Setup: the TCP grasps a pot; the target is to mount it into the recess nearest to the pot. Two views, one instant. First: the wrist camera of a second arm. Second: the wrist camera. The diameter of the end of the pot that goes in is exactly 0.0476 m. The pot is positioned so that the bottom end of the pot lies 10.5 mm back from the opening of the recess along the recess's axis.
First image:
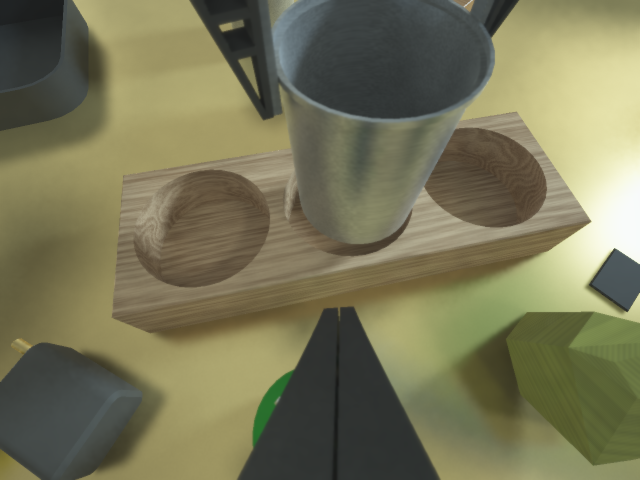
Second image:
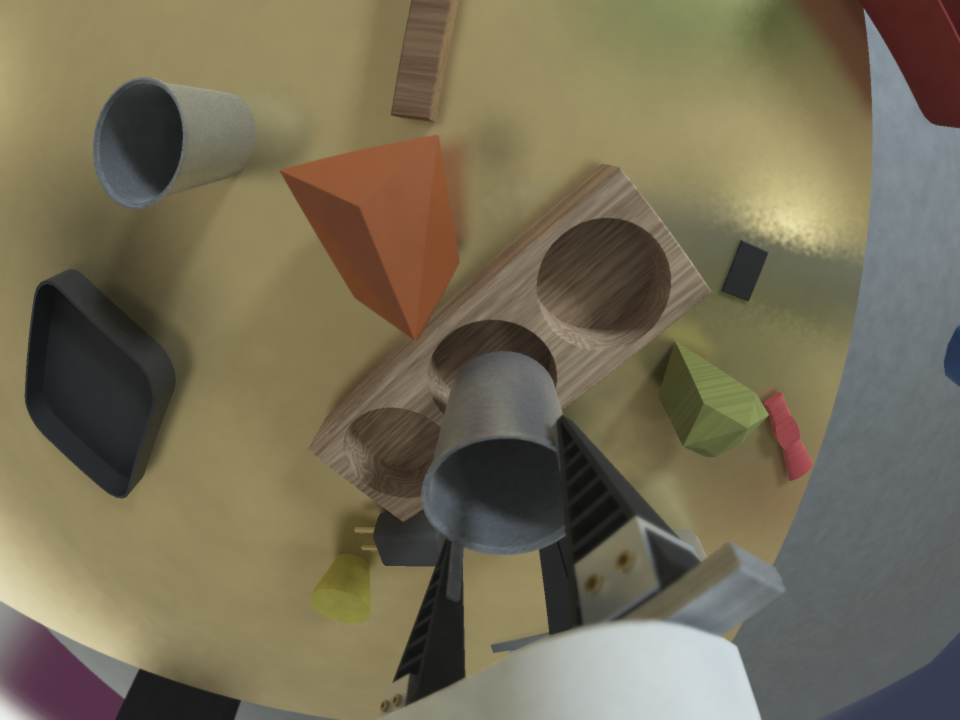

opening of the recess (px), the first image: (347, 197)
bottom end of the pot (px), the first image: (355, 194)
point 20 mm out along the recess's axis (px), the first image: (351, 169)
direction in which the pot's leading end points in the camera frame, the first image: [0.01, 0.45, 0.89]
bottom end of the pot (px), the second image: (503, 399)
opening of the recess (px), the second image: (492, 380)
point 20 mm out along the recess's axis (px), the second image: (491, 403)
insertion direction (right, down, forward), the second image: [0.03, -0.44, 0.90]
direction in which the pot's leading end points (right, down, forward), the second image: [0.03, -0.45, 0.89]
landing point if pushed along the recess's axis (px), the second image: (502, 387)
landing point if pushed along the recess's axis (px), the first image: (353, 207)
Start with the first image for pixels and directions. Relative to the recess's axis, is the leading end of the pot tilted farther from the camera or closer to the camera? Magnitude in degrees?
0 degrees
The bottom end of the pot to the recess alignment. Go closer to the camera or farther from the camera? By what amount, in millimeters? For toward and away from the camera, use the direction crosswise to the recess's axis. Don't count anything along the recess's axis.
farther, 5 mm
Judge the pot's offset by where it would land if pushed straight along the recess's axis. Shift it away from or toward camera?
Away
